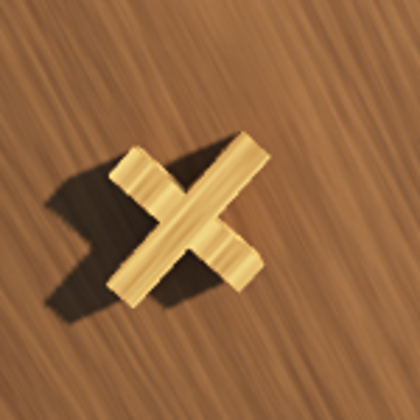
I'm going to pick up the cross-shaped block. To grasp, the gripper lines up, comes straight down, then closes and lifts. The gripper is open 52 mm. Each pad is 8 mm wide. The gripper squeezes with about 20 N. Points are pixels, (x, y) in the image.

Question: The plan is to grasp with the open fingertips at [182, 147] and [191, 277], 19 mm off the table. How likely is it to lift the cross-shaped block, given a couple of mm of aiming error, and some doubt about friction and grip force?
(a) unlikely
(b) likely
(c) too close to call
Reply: b
